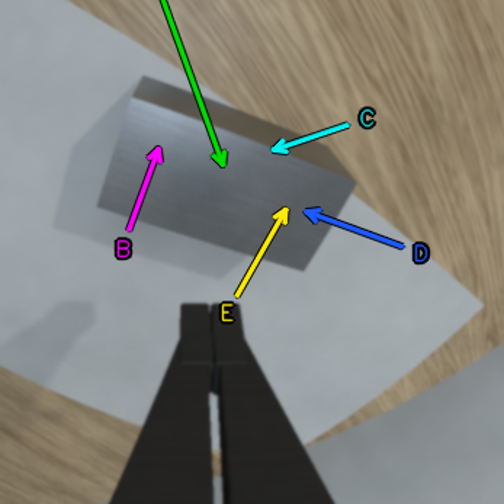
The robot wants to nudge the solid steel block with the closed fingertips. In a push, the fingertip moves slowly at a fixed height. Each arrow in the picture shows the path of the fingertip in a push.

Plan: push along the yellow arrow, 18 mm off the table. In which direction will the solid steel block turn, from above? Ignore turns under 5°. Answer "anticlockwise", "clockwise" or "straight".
anticlockwise
